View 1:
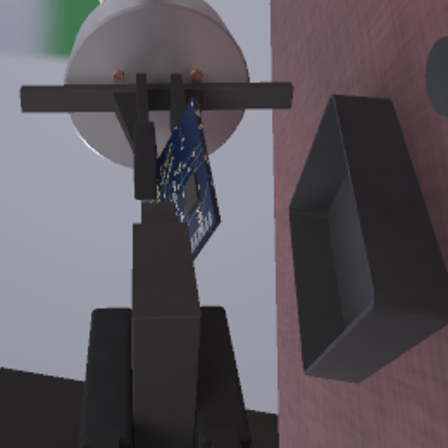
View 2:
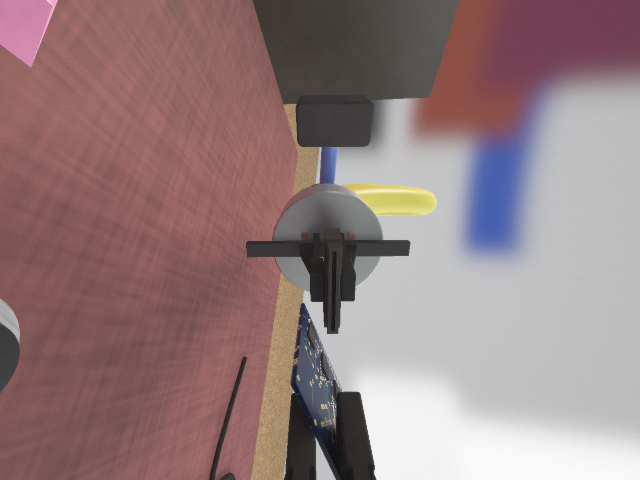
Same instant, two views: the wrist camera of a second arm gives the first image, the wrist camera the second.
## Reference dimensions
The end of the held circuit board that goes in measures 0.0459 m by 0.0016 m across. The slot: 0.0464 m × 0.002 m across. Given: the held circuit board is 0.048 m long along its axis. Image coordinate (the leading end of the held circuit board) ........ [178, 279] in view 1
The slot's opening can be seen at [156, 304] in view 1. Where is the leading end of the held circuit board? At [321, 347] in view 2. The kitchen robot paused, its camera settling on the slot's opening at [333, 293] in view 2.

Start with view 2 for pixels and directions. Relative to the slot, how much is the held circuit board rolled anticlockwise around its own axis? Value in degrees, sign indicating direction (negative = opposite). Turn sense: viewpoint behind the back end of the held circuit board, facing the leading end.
21.5
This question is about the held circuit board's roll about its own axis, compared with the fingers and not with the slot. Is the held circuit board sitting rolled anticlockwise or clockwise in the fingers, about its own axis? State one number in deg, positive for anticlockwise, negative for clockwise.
21.4
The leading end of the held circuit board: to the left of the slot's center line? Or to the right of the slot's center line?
left
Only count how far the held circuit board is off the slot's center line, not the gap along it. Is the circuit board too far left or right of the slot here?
left
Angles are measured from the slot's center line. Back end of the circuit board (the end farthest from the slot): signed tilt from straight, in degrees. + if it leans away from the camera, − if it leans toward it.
-9.4°
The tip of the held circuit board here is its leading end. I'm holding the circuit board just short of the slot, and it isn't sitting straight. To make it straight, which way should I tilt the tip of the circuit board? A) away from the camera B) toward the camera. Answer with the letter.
B
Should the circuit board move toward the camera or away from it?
toward
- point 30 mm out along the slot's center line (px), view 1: [151, 201]
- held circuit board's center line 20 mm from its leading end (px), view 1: [172, 213]
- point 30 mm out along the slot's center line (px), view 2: [338, 335]
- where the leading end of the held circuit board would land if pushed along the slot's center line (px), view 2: [320, 319]
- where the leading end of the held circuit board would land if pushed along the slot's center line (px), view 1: [186, 358]
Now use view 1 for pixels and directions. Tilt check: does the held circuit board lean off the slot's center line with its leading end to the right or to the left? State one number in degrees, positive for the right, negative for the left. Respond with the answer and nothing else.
-0.9
